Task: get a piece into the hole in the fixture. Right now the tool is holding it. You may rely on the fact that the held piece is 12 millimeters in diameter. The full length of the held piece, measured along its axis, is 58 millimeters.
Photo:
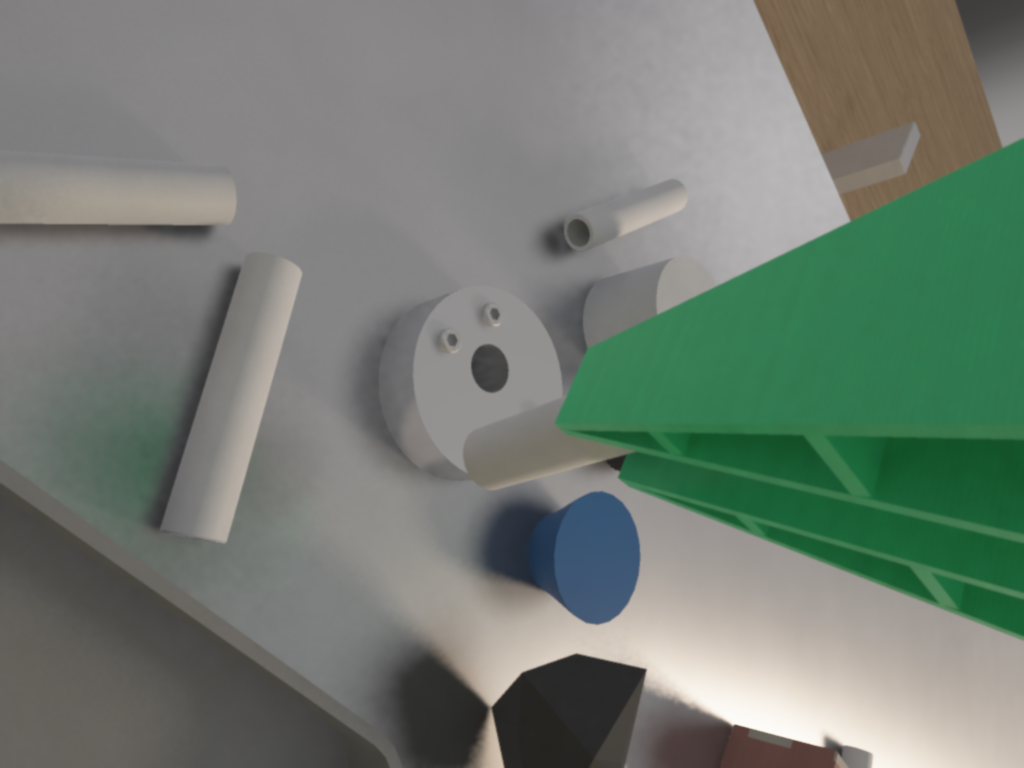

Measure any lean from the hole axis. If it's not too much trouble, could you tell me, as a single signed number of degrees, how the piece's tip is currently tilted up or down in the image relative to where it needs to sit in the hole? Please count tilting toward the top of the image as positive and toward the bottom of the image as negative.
-9.5°

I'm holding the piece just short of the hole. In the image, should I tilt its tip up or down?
Up

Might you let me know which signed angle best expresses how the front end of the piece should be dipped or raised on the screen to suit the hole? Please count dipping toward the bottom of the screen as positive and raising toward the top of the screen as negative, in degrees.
-9.5°

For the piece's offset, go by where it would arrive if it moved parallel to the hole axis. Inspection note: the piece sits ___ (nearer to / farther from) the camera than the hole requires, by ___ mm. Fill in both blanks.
Nearer to, 30.8 mm

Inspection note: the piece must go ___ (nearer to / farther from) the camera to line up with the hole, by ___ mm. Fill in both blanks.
Farther from, 30.8 mm

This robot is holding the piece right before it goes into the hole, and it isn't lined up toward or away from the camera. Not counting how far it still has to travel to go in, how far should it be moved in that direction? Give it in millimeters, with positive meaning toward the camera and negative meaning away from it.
-30.8 mm

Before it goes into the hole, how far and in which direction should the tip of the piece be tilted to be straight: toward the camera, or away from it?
2.5° away from the camera

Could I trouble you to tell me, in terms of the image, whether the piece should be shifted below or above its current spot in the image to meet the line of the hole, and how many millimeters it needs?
Above, 19.2 mm

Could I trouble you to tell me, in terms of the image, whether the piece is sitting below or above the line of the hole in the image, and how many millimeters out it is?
Below, 19.2 mm

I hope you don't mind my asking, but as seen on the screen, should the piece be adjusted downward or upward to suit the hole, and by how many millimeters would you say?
Upward, 19.2 mm
